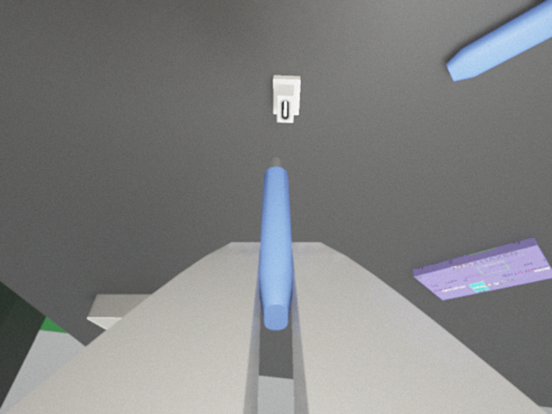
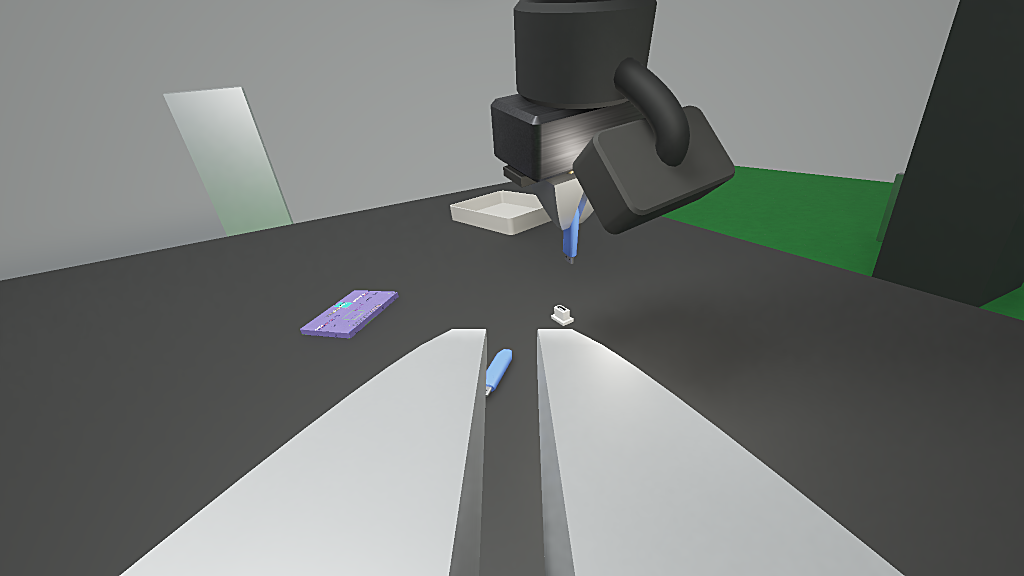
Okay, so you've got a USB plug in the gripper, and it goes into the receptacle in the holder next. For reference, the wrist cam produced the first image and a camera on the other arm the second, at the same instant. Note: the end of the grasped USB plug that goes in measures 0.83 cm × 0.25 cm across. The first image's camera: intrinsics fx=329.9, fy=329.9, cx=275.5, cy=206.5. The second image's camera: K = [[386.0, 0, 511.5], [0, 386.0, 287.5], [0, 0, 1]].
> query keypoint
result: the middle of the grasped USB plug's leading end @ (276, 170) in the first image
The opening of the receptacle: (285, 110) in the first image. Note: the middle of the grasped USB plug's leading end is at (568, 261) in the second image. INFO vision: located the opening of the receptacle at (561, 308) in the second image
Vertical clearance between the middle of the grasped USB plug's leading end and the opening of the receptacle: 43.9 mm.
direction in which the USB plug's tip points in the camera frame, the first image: [0.00, -0.62, 0.79]

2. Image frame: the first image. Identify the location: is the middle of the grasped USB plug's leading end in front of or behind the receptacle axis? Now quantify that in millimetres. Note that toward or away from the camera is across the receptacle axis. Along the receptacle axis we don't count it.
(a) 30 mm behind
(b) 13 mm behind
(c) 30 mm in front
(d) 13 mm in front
d
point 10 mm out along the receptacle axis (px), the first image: (283, 127)
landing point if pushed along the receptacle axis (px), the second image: (571, 314)

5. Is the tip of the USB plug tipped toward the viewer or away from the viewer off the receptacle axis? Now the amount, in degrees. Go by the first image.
away, 15°

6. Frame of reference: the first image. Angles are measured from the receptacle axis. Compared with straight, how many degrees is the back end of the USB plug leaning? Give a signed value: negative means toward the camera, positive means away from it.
-15°
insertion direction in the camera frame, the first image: [0.08, -0.79, 0.60]

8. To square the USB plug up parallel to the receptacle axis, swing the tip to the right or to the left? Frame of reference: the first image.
right

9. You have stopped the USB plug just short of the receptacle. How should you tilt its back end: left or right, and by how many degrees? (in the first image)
Left, 3°
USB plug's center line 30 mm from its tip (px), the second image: (571, 224)
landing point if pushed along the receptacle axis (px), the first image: (285, 80)
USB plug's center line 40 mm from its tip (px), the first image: (276, 290)

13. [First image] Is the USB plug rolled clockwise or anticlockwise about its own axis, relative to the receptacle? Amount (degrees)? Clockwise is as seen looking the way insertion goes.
0°

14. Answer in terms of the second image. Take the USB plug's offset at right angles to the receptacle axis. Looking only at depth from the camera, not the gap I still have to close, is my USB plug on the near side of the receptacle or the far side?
It's on the near side.

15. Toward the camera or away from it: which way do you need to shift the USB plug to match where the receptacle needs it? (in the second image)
Away
